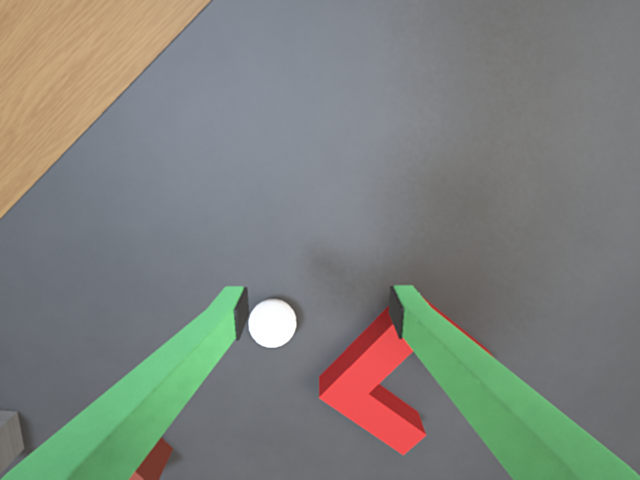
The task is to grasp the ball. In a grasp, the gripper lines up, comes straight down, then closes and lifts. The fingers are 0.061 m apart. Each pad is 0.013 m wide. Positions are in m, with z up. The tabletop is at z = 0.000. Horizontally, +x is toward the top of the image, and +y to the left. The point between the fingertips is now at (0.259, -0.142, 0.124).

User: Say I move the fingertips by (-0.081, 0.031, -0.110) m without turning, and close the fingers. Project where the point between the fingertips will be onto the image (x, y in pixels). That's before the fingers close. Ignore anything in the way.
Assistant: (280, 327)

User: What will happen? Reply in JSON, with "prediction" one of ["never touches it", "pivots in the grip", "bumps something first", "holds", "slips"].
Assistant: {"prediction": "holds"}

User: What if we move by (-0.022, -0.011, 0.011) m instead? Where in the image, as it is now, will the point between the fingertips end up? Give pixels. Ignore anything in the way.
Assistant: (344, 357)

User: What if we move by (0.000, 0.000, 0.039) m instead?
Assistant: (319, 354)

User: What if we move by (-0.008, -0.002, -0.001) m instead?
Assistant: (323, 314)

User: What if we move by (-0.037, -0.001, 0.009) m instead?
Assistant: (321, 385)
